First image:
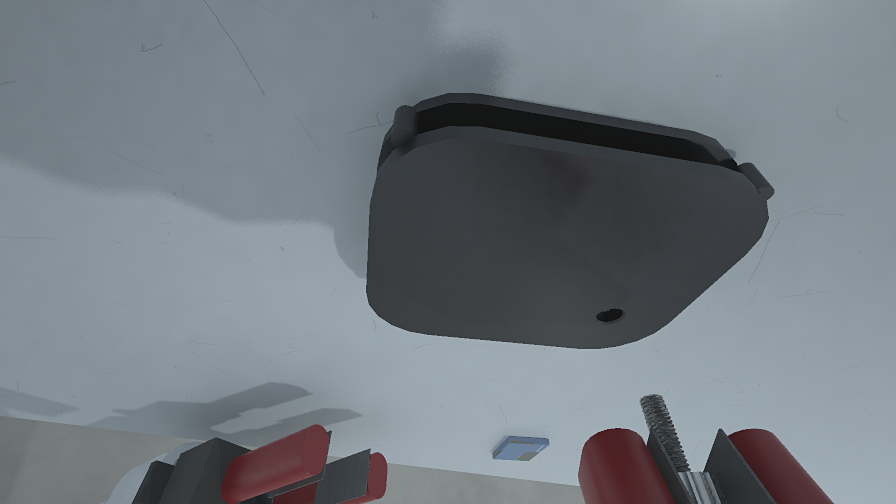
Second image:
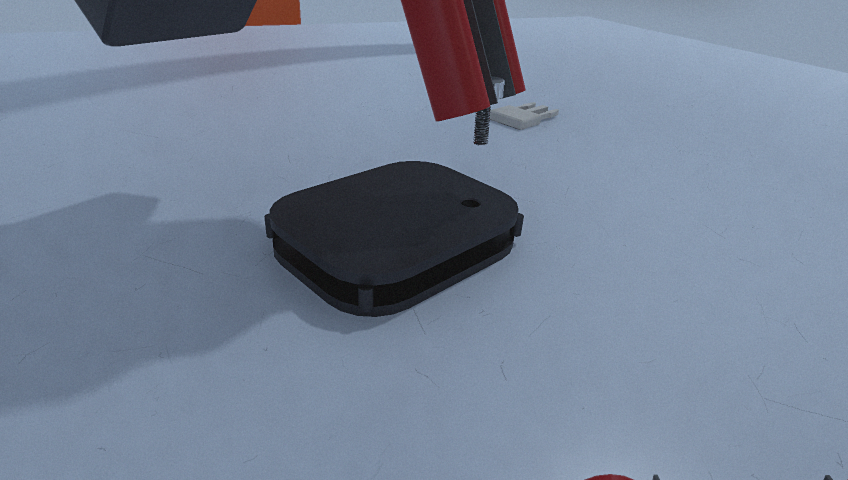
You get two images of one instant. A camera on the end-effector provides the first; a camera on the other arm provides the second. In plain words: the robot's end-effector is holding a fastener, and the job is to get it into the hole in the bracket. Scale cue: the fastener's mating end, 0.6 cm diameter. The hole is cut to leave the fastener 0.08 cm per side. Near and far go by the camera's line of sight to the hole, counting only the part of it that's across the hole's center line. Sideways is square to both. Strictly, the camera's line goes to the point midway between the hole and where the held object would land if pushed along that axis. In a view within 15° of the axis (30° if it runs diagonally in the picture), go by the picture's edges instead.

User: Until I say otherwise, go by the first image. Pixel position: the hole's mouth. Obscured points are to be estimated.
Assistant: (610, 316)

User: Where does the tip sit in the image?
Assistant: (650, 398)

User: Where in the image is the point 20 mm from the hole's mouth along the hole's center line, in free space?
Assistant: (630, 382)

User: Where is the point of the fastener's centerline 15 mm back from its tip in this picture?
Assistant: (673, 463)

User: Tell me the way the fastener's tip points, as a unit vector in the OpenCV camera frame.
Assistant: [0.00, -0.72, 0.69]

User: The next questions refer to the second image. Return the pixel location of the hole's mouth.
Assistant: (470, 202)

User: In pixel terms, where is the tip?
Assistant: (480, 143)

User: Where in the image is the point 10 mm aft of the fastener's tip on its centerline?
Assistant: (482, 118)

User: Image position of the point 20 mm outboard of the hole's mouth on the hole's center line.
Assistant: (475, 157)

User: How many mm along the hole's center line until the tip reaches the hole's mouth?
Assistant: 25 mm

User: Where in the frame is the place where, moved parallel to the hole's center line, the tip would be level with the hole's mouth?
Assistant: (474, 199)

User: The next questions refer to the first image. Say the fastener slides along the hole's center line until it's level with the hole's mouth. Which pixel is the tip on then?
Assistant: (623, 316)

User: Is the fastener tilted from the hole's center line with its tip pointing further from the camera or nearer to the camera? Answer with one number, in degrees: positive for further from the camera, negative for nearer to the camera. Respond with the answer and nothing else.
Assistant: 2.2
